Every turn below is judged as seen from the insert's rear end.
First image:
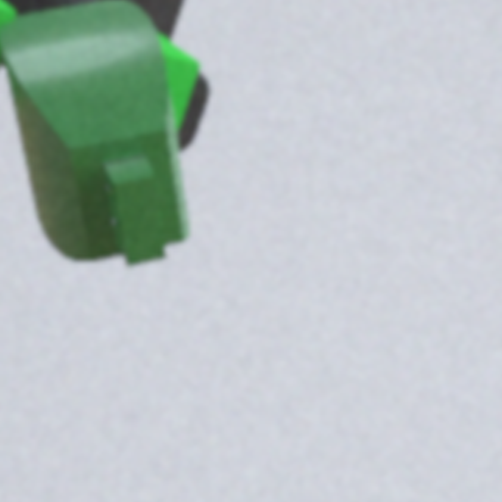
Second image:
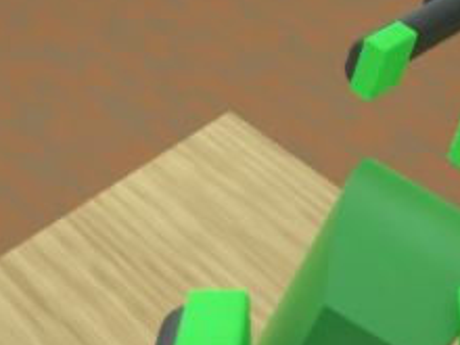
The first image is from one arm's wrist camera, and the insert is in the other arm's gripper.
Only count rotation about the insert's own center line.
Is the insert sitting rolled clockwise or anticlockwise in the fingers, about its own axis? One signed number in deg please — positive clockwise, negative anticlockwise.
30
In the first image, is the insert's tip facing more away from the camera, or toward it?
Toward
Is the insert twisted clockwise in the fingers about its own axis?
Yes
